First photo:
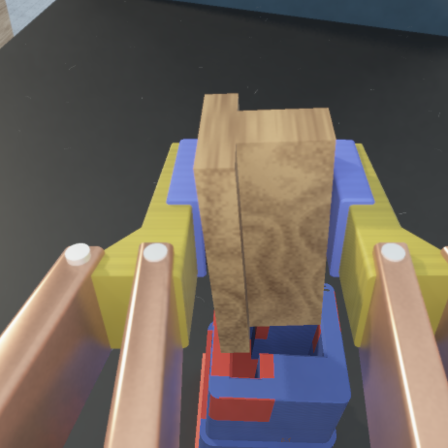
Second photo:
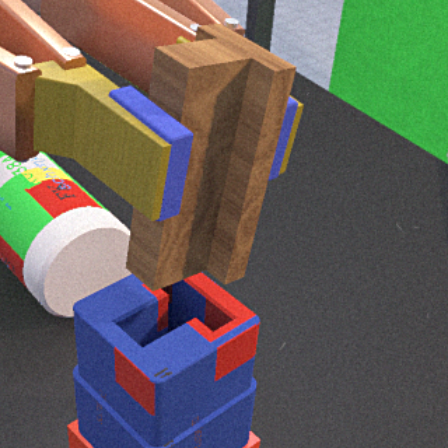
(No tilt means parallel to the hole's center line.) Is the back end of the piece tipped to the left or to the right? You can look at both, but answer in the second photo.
right
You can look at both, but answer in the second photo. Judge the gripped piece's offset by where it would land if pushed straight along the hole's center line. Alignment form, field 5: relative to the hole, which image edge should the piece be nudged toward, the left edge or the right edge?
Left edge
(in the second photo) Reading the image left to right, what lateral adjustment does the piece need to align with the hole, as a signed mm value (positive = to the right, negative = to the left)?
-3 mm
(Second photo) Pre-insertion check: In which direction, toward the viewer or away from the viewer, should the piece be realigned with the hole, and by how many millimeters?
Toward the viewer, 4 mm
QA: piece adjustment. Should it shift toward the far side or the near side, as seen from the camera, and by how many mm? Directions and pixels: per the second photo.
Near side, 4 mm
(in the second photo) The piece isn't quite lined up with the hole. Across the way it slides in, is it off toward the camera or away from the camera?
away
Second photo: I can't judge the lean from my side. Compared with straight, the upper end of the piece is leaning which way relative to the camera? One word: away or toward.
away
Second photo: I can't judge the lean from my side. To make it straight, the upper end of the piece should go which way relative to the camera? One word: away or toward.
toward
